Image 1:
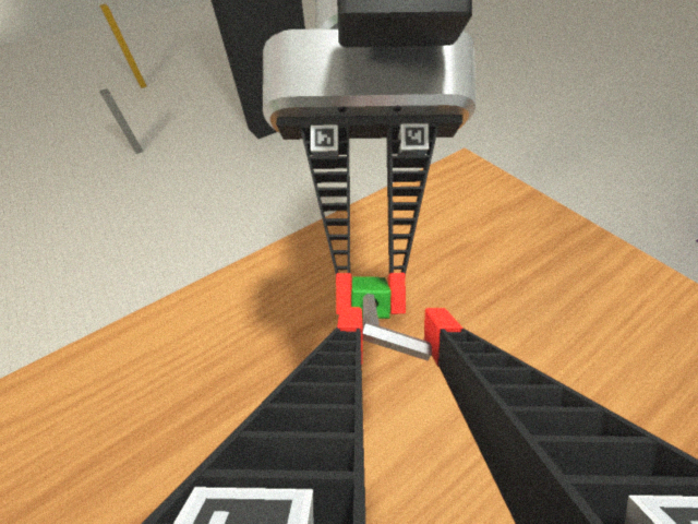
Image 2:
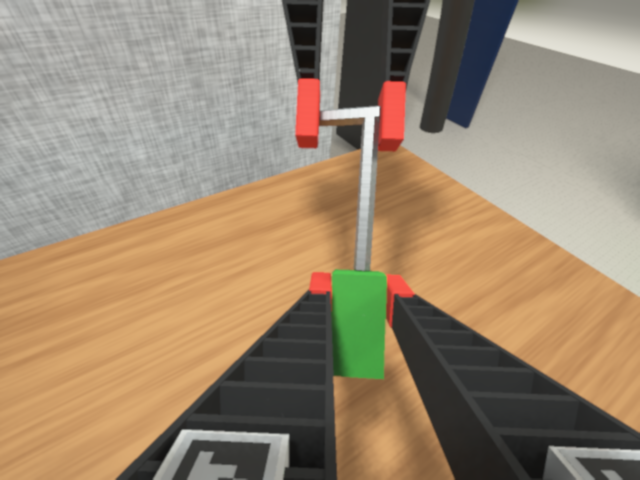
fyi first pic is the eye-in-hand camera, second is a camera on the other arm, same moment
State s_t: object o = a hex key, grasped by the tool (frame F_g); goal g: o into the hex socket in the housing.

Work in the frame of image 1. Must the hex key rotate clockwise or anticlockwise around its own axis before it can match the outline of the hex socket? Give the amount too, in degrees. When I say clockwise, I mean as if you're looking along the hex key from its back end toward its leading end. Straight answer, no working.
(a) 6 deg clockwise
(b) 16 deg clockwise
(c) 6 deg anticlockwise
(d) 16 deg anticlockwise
d
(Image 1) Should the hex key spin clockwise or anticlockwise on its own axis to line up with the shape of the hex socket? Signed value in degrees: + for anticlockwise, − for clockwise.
16
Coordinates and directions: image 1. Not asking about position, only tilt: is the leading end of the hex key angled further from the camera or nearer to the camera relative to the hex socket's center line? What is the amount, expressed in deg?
3 deg further
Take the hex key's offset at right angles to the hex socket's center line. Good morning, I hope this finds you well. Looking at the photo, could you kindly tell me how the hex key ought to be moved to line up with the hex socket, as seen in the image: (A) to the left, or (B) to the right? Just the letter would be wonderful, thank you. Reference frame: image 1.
B
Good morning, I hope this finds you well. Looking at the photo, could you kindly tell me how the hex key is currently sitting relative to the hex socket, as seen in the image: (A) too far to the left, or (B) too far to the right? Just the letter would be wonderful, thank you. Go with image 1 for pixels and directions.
A
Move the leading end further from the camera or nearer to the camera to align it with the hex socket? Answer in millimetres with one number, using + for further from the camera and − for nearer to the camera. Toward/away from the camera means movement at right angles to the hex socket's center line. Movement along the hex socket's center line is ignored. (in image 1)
4
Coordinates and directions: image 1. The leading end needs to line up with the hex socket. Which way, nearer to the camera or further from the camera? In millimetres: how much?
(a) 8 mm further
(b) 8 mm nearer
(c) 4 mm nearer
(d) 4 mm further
d
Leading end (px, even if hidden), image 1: (369, 299)
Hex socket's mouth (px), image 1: (372, 304)
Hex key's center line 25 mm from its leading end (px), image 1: (369, 308)
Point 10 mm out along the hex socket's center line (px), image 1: (373, 308)
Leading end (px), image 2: (361, 270)
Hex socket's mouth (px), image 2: (356, 270)
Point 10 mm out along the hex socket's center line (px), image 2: (357, 249)
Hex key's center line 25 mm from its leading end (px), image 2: (365, 215)
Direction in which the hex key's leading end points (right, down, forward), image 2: [-0.06, 1.00, 0.01]
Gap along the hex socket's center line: 0 mm
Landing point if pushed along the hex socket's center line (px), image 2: (361, 271)
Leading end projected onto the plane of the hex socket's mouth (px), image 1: (369, 298)
